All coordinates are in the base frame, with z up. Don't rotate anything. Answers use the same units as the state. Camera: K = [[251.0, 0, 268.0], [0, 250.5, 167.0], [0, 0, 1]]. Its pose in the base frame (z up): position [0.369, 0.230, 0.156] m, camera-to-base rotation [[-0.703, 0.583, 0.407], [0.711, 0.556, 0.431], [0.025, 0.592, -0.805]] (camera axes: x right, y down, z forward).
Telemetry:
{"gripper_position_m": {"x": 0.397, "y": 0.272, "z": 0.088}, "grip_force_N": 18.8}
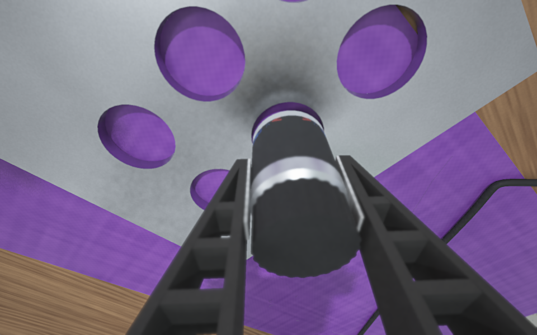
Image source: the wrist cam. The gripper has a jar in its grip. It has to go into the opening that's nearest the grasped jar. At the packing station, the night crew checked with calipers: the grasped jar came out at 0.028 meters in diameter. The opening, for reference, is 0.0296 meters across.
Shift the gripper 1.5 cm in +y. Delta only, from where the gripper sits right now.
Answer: {"x": 0.000, "y": 0.015, "z": 0.000}
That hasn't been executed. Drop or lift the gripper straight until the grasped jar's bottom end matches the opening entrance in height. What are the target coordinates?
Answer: {"x": 0.397, "y": 0.272, "z": 0.085}
